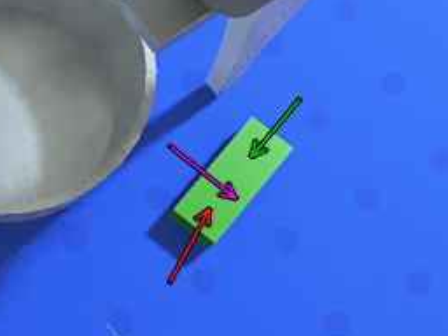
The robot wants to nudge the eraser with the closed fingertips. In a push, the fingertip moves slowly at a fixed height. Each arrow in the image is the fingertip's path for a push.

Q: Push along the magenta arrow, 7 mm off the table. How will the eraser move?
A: It slides, and turns counterclockwise by about 25° (seen from above).
